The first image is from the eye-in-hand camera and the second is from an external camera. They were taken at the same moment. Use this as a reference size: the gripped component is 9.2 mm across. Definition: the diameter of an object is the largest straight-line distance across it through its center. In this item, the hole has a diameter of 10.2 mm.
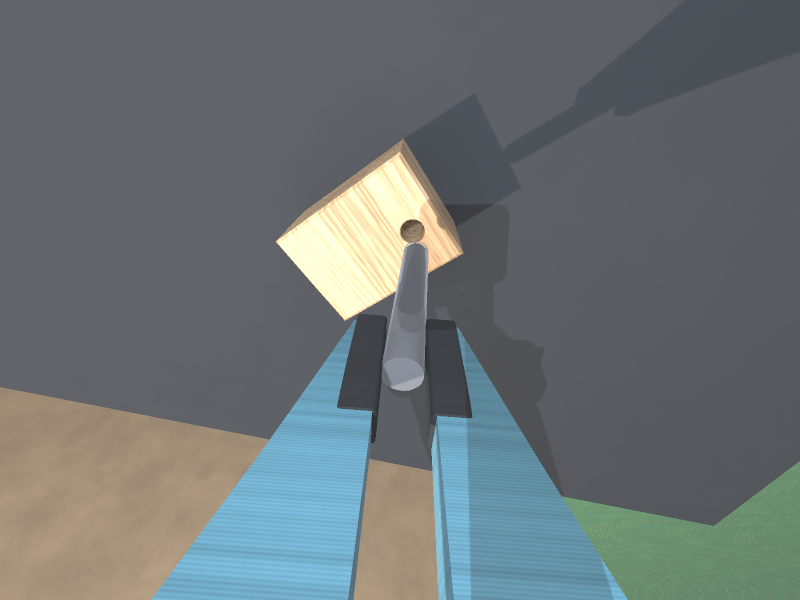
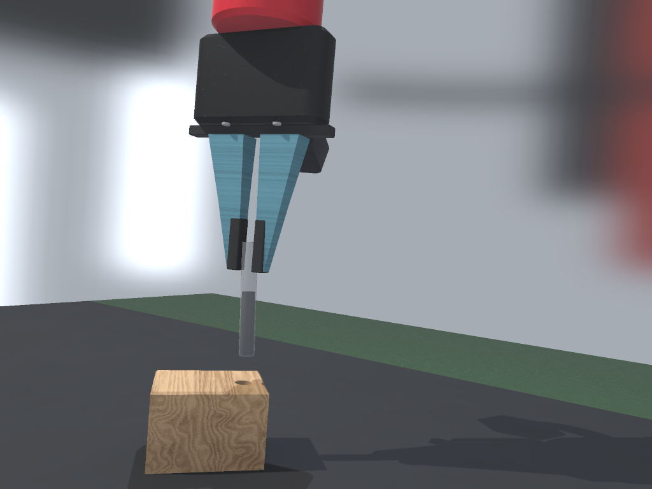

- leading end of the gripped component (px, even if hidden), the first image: [416, 251]
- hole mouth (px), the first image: [412, 231]
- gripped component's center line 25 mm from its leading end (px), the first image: [412, 282]
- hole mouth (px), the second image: [243, 382]
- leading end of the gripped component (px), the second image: [246, 355]
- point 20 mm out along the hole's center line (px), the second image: [246, 349]
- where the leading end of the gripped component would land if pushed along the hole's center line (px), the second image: [244, 383]
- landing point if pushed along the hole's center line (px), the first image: [416, 235]
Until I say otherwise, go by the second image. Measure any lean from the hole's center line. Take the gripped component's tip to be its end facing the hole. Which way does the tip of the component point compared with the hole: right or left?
Right
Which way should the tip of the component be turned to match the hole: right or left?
Left
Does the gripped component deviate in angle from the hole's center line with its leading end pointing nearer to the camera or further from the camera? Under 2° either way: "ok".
ok
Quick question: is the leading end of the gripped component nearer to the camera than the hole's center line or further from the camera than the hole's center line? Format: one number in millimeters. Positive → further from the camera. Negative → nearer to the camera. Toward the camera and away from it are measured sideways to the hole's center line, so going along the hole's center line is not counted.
-2.2
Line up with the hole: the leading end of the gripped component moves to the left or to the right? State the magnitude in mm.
left, 0.6 mm
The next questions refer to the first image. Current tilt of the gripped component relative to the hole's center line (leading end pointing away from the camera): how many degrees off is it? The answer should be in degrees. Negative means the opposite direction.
0
